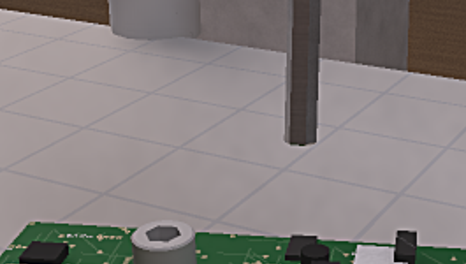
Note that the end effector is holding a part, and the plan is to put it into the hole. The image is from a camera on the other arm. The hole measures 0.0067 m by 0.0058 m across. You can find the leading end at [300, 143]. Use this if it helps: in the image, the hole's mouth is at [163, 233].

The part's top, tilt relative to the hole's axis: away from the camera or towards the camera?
away
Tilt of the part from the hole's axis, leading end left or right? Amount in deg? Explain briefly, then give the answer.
Leading end at [300, 143]
20 mm back along its center line: [303, 39]
If it were straight, that would be at [299, 43]
The difference has a component of 5.8 px right
At about 5.33 px/mm, that's 5.8 / 5.33 = 1.1 mm
Its top leans asin(1.1 / 20) = 3° that way, so its leading end points left
Answer: left, 3°
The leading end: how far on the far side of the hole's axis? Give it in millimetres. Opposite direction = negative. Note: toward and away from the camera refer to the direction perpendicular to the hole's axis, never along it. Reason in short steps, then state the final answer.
Leading end at [300, 143], hole at [163, 233]
Gap along the axis ≈ 10.2 mm
Pushed straight in, it lands at [300, 191]
Its miss has a component of 36.0 px away from the camera
Scale that way ≈ 2.38 px/mm
Offset = 36.0 / 2.38 = 15.1 mm
Answer: 15.1
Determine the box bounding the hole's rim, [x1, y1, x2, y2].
[145, 225, 180, 241]
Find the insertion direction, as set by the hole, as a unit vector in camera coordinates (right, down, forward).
[0.00, 0.93, 0.38]
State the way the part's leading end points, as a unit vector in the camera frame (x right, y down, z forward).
[-0.03, 0.99, 0.16]
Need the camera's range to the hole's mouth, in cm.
18.4 cm
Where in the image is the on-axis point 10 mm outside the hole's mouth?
[159, 183]
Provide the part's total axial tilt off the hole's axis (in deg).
13°
